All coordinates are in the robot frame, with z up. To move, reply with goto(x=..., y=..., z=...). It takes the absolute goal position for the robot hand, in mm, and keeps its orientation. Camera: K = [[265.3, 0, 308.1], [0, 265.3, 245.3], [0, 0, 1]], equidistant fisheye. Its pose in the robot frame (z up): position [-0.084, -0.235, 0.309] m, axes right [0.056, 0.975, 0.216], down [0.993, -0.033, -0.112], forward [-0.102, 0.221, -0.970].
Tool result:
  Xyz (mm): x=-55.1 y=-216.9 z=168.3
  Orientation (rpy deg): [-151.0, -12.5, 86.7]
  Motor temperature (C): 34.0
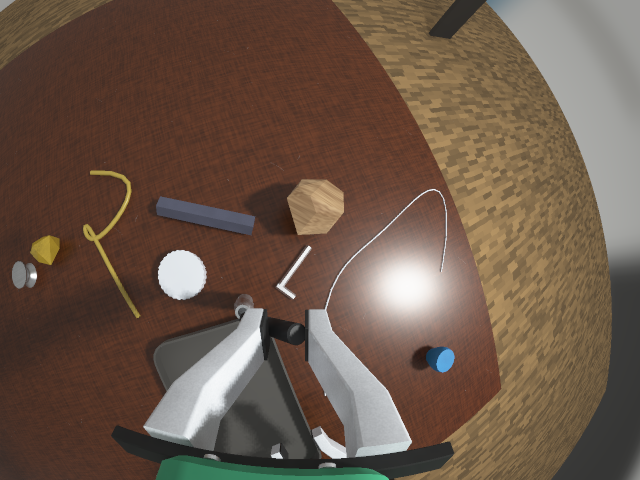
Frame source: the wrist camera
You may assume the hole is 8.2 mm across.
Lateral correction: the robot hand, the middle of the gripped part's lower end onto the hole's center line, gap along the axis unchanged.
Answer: goto(x=-56.8, y=-214.9, z=168.3)

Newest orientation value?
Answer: [-151.0, -12.5, 86.7]
